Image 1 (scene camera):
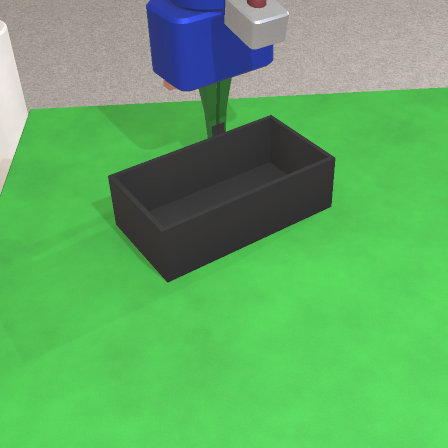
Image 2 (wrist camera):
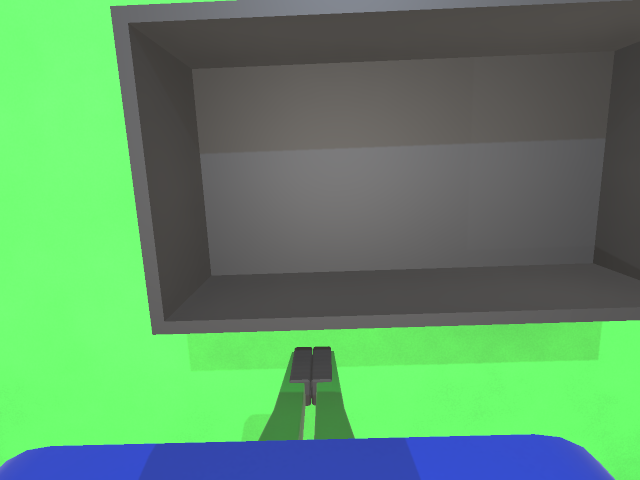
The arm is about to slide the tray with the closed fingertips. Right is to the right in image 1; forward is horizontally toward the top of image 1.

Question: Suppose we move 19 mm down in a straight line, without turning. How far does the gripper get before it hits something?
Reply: All the way
